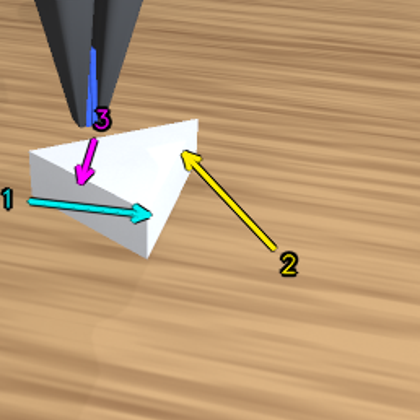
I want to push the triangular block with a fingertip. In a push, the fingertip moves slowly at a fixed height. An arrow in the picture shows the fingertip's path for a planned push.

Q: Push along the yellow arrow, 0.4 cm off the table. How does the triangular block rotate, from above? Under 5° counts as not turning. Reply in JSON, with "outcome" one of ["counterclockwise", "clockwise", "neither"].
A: {"outcome": "counterclockwise"}
